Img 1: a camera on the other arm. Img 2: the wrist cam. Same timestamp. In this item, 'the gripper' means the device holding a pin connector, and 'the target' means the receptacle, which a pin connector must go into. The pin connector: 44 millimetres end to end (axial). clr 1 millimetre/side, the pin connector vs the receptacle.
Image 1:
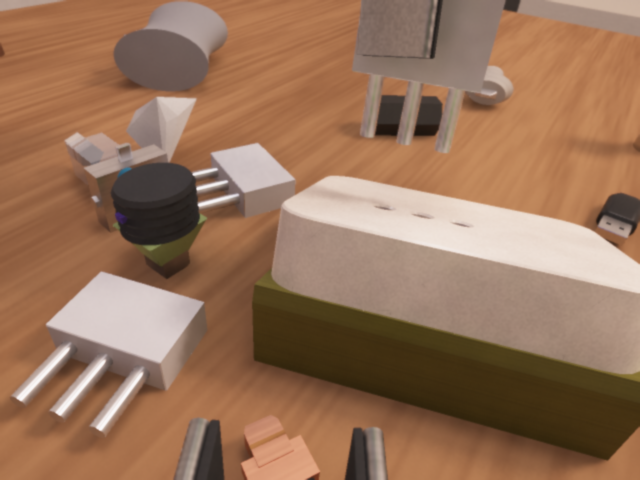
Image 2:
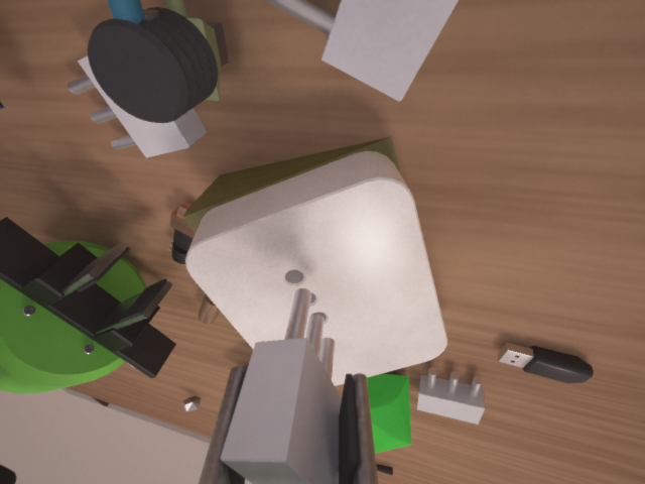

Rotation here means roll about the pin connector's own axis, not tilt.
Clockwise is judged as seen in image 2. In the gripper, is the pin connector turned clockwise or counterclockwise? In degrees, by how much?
21.4 degrees counterclockwise
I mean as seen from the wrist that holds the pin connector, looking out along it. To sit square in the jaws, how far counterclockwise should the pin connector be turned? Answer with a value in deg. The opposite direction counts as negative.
-21.4
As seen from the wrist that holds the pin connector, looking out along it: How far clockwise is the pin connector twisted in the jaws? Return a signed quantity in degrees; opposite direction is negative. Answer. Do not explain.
-21.4
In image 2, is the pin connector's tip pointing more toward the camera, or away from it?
away
